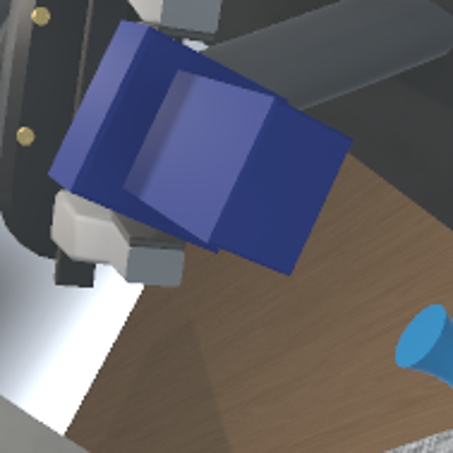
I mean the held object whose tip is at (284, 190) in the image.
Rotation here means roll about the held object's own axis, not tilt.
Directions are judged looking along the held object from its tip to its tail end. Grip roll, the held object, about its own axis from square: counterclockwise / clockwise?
clockwise

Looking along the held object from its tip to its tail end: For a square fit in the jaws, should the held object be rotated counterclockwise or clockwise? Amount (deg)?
19.0° counterclockwise

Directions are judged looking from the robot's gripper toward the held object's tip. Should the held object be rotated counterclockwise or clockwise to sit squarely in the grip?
clockwise
